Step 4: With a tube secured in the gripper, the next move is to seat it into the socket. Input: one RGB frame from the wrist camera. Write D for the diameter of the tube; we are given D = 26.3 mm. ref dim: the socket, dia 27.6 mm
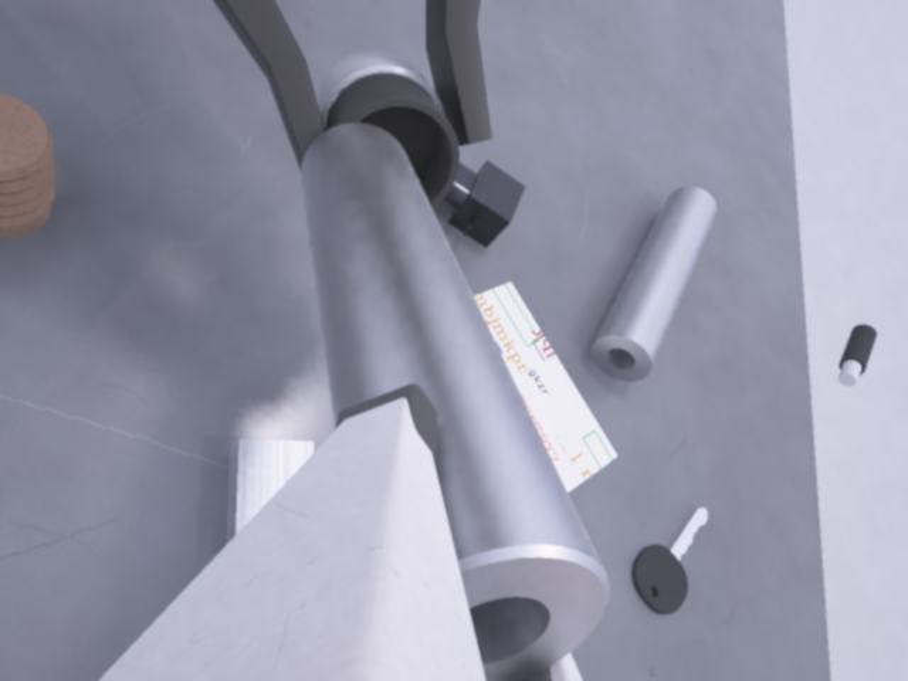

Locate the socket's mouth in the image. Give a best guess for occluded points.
x=397, y=163

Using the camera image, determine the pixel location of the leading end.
x=356, y=177

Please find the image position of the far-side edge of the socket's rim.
x=414, y=211

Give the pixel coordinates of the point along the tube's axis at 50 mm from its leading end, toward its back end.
x=389, y=285

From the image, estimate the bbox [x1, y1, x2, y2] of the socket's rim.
[340, 106, 452, 214]

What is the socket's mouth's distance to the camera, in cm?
16.9 cm

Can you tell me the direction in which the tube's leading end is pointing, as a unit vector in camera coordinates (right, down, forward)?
[-0.23, -0.59, 0.78]

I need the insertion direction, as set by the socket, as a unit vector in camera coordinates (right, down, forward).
[-0.23, -0.59, 0.78]

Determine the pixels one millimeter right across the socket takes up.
4.1

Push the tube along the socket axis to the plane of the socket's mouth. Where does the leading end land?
x=355, y=175
